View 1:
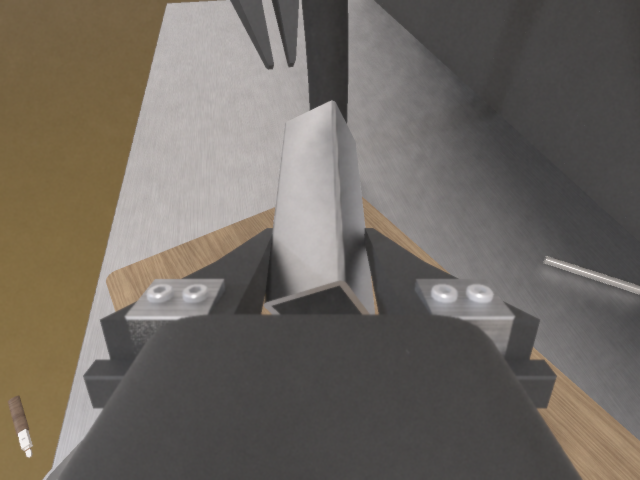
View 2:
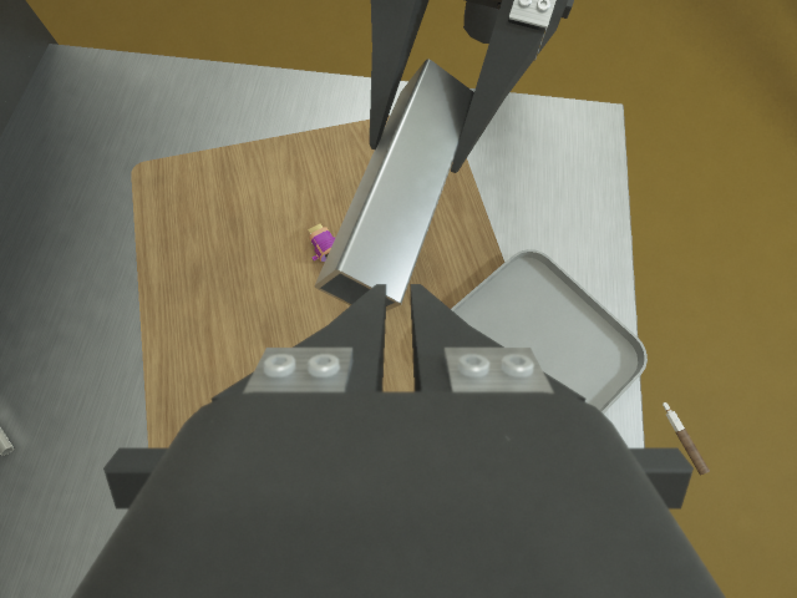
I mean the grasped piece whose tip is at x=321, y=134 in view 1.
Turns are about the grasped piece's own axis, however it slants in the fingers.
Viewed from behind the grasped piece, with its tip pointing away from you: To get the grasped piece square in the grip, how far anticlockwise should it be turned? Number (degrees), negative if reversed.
-26.9

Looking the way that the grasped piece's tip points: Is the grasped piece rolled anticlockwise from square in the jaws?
yes

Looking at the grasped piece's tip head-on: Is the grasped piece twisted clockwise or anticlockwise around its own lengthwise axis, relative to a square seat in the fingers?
clockwise
